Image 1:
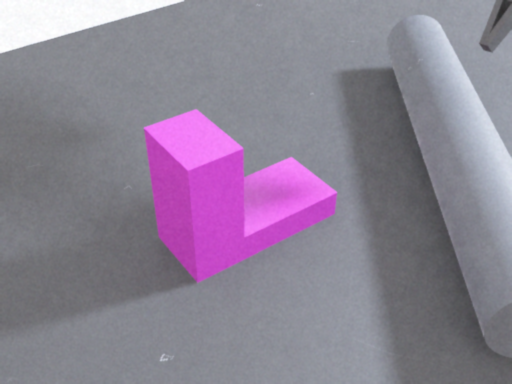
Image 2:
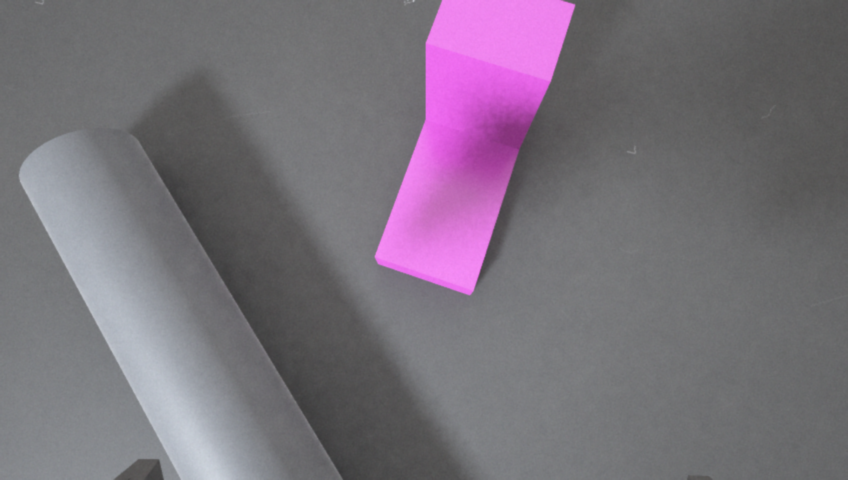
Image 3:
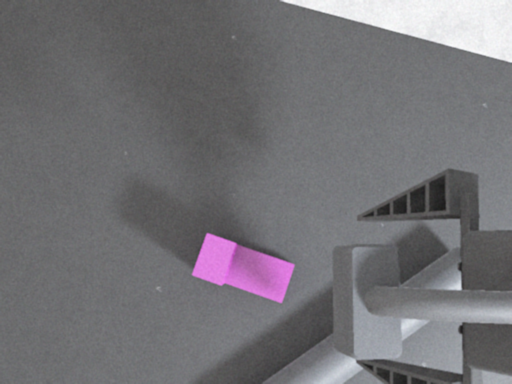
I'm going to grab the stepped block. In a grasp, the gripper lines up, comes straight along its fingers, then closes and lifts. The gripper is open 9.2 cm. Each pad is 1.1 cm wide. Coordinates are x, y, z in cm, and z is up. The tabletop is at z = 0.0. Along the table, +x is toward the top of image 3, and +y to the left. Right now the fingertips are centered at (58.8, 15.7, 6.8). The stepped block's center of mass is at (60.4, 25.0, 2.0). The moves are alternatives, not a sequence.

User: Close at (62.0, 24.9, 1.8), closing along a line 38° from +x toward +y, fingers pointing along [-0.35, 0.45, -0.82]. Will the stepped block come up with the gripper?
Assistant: No

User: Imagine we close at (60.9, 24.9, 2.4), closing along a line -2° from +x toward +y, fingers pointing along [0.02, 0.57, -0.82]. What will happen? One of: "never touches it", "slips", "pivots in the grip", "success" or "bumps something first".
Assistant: slips

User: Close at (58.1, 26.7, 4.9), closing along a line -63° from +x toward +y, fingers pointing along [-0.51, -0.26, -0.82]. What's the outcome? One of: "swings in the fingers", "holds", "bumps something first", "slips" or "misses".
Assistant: slips

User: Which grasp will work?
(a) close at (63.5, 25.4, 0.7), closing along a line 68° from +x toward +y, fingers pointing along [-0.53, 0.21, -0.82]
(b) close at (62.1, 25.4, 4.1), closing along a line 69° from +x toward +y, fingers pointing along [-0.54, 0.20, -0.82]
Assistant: (b)

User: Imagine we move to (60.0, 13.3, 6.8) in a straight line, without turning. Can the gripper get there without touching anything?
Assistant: Yes.

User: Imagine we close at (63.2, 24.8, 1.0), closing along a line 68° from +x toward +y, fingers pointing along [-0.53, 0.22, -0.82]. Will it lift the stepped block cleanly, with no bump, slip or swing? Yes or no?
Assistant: No

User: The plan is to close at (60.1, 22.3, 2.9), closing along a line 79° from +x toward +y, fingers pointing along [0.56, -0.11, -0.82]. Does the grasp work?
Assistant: No.

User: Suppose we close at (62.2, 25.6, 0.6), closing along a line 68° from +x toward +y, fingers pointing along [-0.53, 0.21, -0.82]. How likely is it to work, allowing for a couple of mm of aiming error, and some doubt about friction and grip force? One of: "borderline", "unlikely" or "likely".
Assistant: unlikely

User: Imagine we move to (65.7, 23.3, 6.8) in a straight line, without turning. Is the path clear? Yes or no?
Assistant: Yes

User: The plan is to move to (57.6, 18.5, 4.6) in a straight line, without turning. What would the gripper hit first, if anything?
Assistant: Nothing
